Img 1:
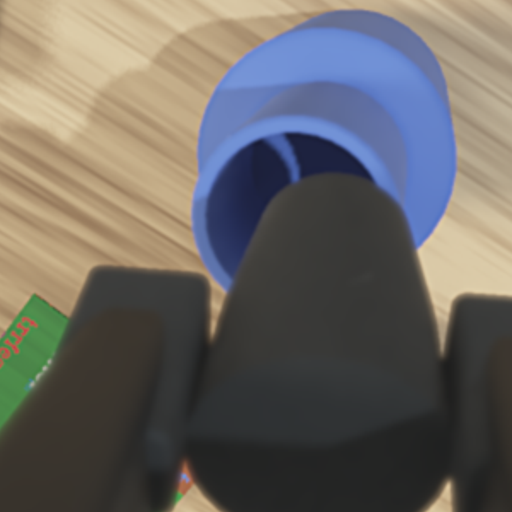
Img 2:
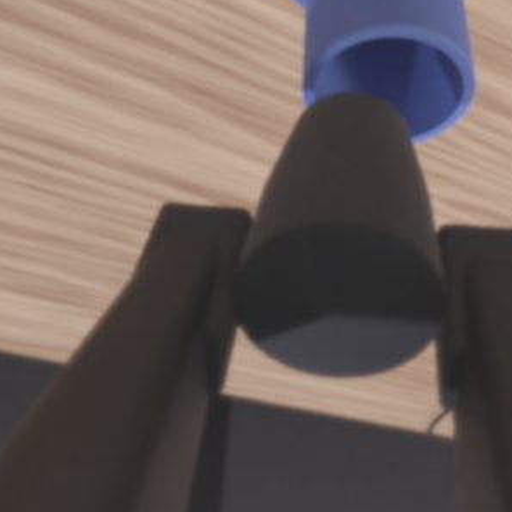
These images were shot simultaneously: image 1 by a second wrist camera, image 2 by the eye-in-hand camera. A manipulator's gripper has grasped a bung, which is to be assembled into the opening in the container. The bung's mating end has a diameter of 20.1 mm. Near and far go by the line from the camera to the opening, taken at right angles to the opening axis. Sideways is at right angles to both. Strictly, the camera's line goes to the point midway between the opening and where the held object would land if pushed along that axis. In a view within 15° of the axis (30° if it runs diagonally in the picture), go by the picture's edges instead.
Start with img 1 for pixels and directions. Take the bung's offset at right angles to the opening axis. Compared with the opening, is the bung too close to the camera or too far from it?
Too close
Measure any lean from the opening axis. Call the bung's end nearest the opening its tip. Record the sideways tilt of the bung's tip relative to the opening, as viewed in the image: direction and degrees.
Left, 9°
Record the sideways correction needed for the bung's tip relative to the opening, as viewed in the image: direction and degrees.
Right, 9°
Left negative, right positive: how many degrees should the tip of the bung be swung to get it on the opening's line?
9°
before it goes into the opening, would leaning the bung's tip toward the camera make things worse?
yes
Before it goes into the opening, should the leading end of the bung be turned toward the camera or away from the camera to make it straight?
away
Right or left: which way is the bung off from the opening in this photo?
It's off to the right.
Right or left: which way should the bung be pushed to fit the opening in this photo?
It should be pushed to the left.
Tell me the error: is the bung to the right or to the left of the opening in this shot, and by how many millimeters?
To the right, 4.7 millimeters
